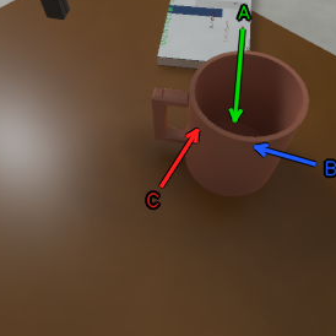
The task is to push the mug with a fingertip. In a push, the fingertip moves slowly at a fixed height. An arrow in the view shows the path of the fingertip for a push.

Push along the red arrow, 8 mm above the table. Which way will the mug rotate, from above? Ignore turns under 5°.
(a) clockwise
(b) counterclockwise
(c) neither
a
